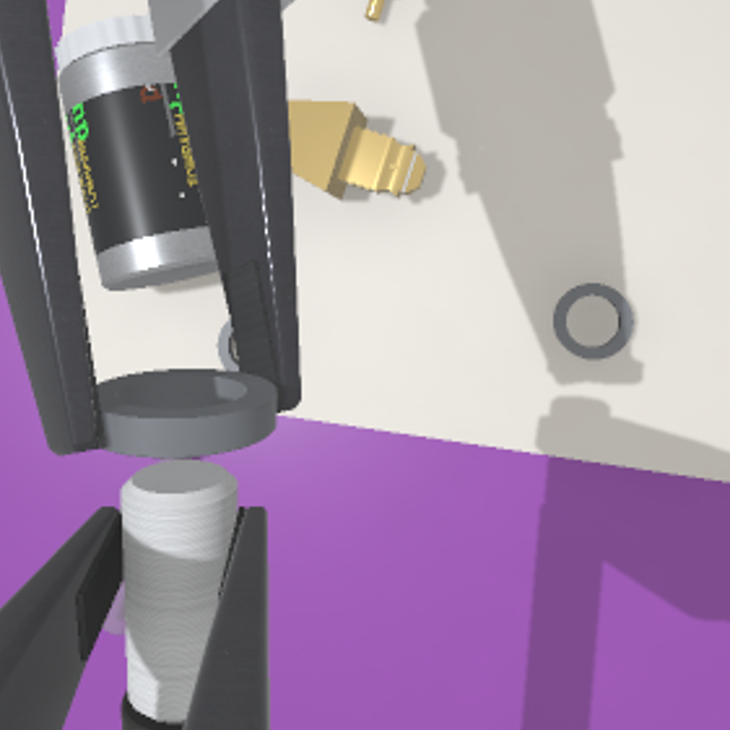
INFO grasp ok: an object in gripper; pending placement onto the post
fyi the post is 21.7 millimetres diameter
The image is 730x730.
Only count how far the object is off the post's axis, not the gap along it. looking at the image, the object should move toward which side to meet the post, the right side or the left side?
the left side
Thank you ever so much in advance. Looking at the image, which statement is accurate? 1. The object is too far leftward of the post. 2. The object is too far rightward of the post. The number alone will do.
2
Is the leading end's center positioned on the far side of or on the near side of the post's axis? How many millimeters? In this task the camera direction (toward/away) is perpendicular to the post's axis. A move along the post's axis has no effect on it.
near side, 4.8 mm
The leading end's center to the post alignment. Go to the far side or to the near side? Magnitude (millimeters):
far side, 4.8 mm
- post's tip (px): (179, 475)
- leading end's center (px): (182, 426)
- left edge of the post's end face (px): (131, 479)
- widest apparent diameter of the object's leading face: 192 px
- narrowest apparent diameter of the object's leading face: 57 px
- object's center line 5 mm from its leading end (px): (182, 400)
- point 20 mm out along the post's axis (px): (176, 372)
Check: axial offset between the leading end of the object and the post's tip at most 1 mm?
no
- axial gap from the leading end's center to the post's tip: 11.0 mm
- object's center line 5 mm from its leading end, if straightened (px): (181, 400)
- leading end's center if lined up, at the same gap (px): (178, 419)
